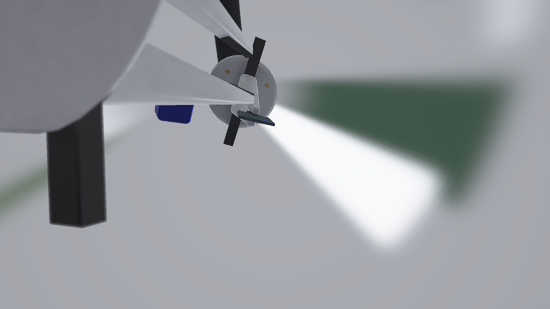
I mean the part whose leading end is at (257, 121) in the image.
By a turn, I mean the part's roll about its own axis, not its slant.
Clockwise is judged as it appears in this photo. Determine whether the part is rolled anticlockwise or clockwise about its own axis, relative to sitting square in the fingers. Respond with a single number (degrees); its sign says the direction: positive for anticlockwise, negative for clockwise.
+4
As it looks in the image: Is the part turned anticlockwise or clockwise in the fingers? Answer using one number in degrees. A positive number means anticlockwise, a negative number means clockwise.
+4
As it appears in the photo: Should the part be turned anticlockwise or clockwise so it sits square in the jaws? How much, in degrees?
Clockwise, 4 degrees
